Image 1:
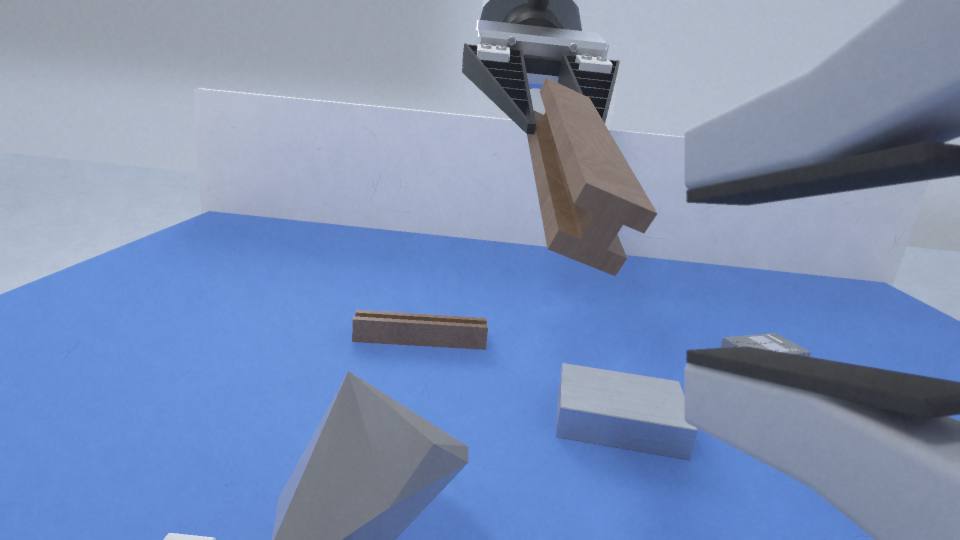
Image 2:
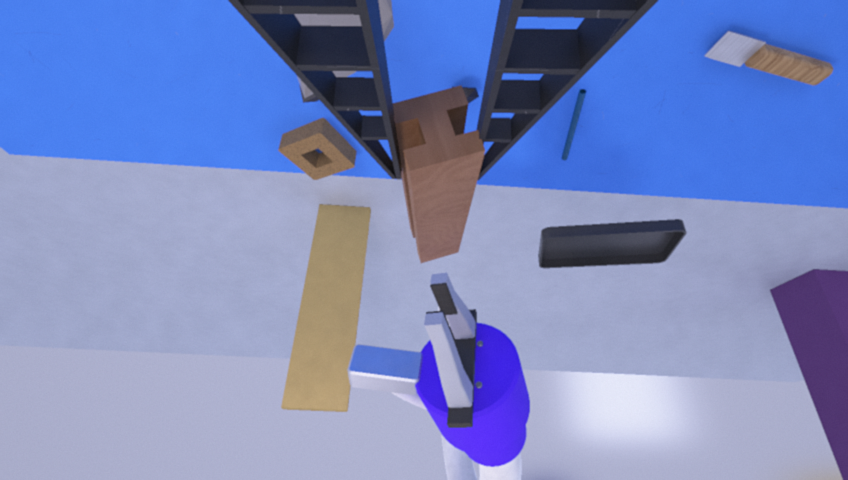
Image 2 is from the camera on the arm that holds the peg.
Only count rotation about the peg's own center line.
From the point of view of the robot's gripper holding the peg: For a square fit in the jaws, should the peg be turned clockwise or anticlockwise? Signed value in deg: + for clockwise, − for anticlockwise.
18

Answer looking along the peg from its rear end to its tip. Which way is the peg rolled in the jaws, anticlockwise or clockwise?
Anticlockwise

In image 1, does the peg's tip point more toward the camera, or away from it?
Toward
